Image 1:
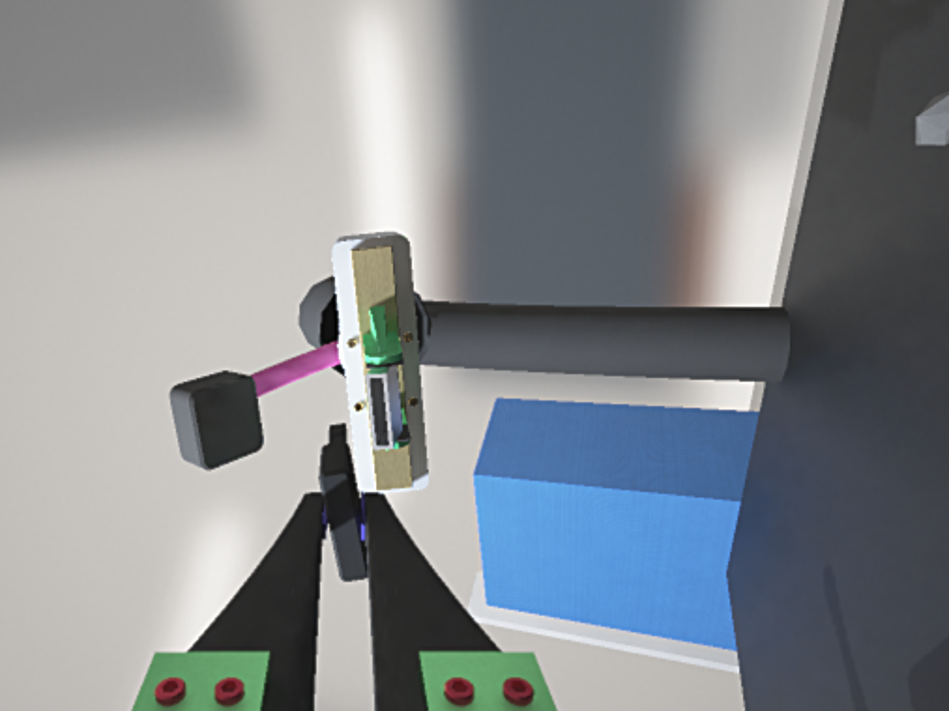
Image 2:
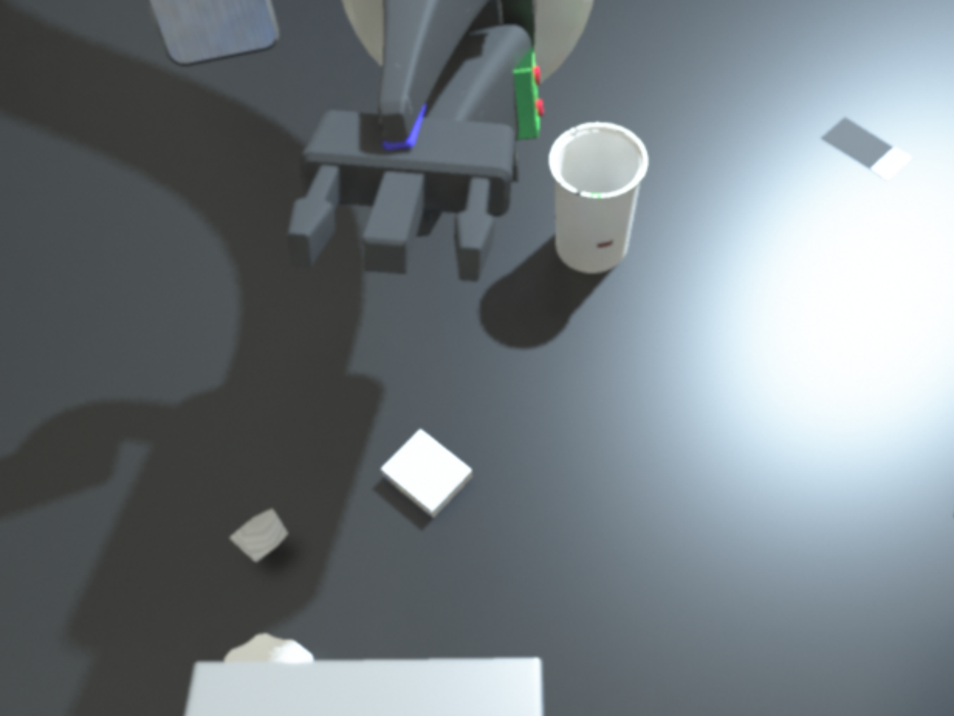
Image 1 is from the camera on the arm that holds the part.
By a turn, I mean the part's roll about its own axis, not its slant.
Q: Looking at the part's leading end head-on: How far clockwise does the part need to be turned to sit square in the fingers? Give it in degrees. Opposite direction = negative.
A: -10.3
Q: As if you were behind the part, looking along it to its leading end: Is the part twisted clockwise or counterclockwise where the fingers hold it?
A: Counterclockwise
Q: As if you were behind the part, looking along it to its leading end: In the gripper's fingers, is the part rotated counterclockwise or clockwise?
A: Counterclockwise
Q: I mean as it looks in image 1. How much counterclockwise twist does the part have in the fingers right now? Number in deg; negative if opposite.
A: 10.3
